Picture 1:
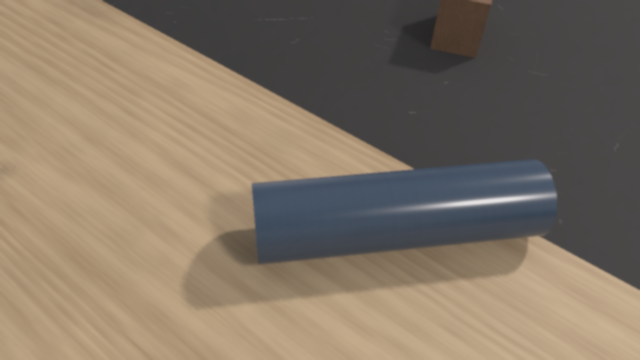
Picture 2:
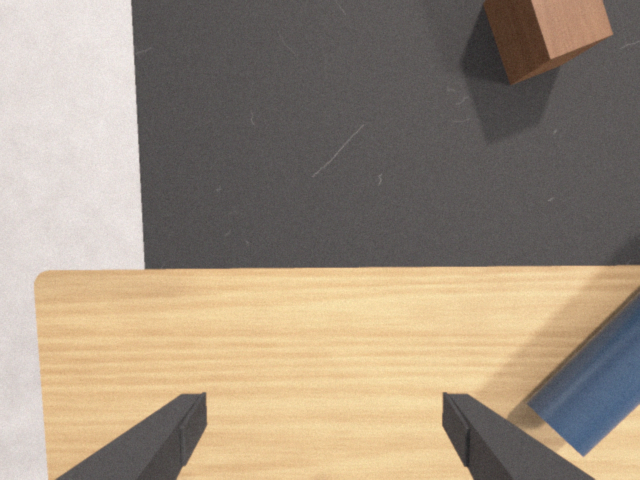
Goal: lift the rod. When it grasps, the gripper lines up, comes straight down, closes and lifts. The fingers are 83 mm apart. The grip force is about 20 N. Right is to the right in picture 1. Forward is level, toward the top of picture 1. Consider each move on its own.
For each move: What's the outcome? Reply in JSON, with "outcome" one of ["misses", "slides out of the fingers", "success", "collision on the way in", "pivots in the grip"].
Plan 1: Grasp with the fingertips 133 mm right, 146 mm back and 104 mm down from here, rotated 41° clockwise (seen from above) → {"outcome": "success"}
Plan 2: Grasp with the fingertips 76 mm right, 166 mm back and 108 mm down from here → {"outcome": "slides out of the fingers"}
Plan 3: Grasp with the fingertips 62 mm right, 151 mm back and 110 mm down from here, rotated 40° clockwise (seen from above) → {"outcome": "misses"}
